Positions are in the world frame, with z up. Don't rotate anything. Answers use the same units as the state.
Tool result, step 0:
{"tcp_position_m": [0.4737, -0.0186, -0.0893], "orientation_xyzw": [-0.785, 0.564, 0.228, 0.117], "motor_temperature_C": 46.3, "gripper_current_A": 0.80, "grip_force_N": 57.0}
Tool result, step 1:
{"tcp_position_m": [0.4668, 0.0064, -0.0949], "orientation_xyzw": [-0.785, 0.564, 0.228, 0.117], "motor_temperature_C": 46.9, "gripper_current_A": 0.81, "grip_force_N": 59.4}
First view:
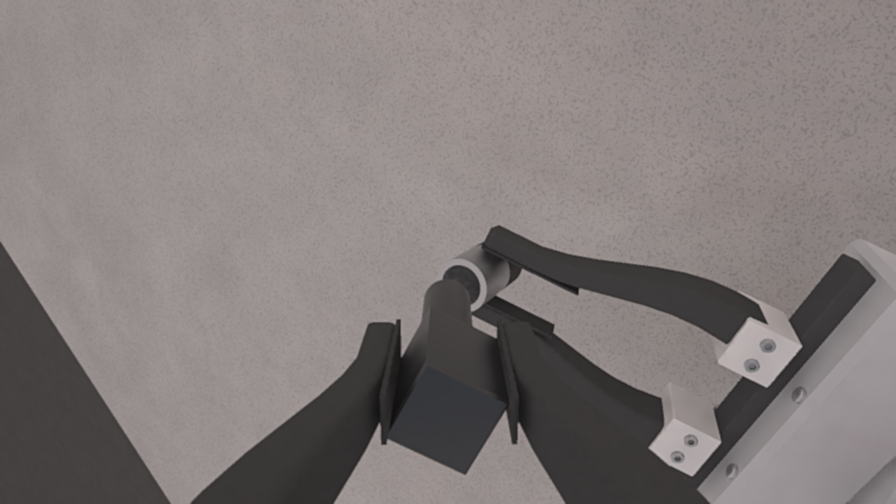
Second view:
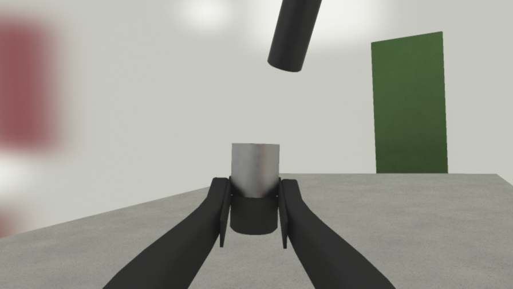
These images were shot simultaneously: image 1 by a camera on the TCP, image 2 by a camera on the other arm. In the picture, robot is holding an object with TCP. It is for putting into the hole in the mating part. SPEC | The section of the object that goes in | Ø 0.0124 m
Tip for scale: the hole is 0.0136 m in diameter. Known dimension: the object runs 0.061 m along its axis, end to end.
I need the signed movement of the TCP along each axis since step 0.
[-0.0069, 0.0250, -0.0056]
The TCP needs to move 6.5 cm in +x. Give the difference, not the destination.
[0.0650, 0.0000, 0.0000]
